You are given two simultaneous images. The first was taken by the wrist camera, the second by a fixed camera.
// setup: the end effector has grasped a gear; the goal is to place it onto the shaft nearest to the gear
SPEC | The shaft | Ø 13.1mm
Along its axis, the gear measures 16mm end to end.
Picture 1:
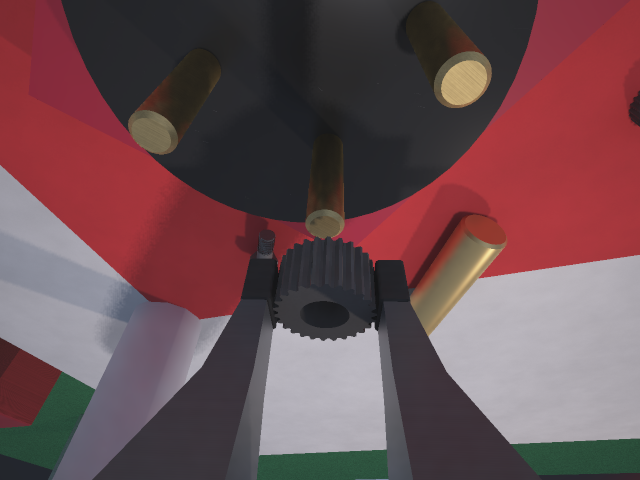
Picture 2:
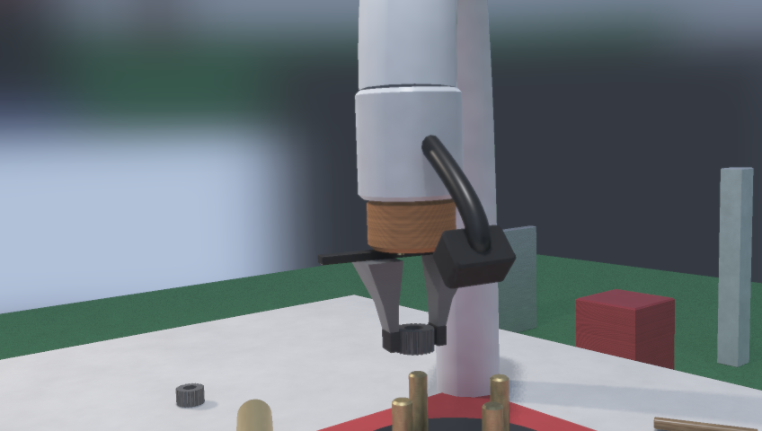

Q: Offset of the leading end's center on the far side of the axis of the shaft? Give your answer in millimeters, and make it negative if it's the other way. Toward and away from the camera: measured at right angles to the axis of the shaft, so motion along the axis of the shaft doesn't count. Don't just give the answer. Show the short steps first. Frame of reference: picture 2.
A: Picture 2: leading end at (414,350), shaft at (417,372)
Picture 1: leading end at (326,268), shaft at (324,227)
Let g be the gap along the axis, d the offset away from picture 2's camera, and s the offset to the right in picture 2
s ≈ -2.0 mm
In picture 2 it looks 15.7 mm out along the axis: 0.95 g + 0.3 d = 15.7
In picture 1 it looks 12.6 mm out along the axis: 0.68 g + 0.68 d - 0.28 s = 12.6
Solving: g = 16.0 mm, d = 1.7 mm
Answer: 1.7
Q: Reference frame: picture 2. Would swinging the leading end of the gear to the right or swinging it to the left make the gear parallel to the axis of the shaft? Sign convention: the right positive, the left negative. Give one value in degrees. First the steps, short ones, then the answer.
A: Leading end at (414,350)
10 mm back along its center line: (414,336)
If it were straight, that would be at (414,336)
The difference has a component of 0.1 px to the right
At about 1.42 px/mm, that's 0.1 / 1.42 = 0.1 mm
Its rear end leans asin(0.1 / 10) = 1° that way, so its leading end points to the left
Answer: 1
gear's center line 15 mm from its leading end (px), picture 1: (324,311)
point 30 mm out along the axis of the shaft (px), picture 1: (321,302)
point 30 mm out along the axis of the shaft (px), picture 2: (416,331)
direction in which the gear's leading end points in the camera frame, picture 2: [0.02, 1.00, 0.08]
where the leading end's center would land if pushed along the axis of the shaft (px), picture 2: (414,372)
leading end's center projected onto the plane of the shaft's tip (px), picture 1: (327,232)
